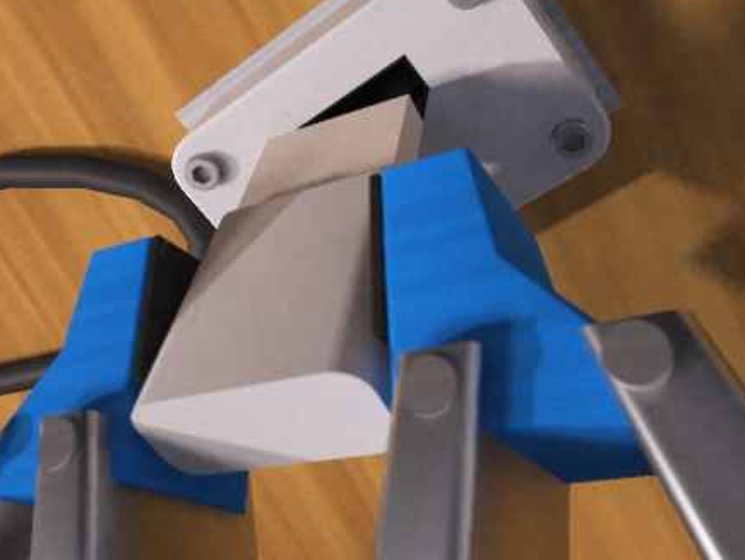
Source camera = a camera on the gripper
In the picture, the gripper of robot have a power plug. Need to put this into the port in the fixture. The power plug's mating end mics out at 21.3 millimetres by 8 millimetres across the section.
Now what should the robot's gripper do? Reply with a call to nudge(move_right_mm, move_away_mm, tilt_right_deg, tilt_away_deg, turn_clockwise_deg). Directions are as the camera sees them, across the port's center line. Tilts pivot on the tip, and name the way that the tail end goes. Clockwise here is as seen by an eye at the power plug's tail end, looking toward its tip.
nudge(0.7, -0.4, 0, -13, -13)
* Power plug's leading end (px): [348, 140]
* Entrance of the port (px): [358, 126]
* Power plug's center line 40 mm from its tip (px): [276, 376]
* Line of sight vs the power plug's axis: 36°
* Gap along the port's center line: 0.48 cm
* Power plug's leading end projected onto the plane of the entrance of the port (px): [352, 127]
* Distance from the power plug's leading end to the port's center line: 0.08 cm
